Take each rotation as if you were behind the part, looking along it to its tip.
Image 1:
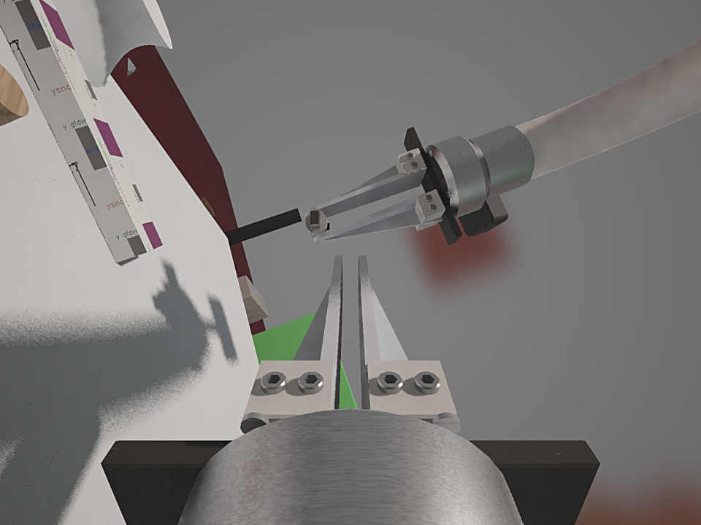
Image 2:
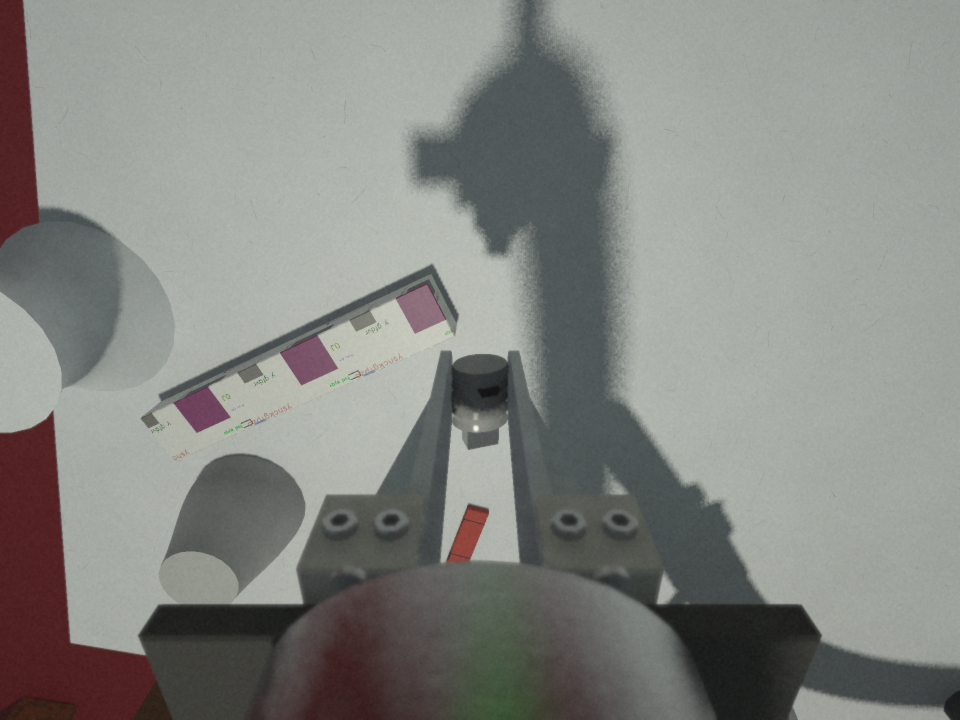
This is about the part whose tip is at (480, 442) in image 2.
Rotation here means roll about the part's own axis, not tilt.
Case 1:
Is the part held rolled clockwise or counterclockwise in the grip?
Counterclockwise

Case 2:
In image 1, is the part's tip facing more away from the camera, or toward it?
Toward
